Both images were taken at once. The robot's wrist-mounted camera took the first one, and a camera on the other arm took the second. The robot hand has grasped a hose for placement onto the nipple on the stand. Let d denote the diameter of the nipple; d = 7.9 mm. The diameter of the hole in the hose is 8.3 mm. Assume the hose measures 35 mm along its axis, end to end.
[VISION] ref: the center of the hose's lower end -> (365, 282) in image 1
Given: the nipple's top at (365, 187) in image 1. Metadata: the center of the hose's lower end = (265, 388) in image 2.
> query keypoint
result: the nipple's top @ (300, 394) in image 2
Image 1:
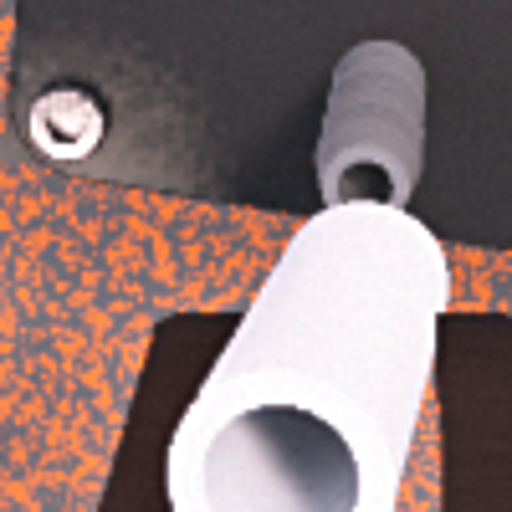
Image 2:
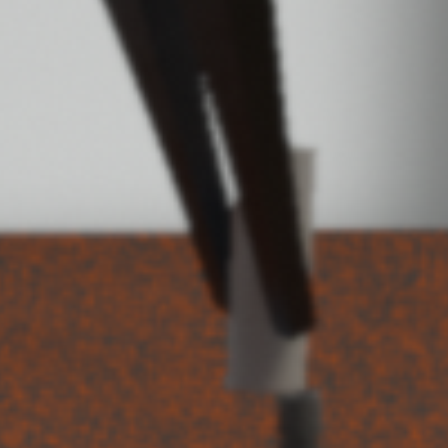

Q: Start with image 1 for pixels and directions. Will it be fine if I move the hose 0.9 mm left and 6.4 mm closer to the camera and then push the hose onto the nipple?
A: No. Swing the hose's back end 5.1° right and 4.6° farther from the camera, pivoting on its leading end. Then make that move, and slide it straight on.
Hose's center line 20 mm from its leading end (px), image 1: (323, 380)
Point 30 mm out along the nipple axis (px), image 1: (339, 368)
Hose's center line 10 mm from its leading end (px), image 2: (268, 322)
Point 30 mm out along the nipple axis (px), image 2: (304, 193)
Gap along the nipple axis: 1.7 mm
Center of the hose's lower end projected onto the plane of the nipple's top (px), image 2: (265, 399)
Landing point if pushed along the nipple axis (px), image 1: (366, 273)
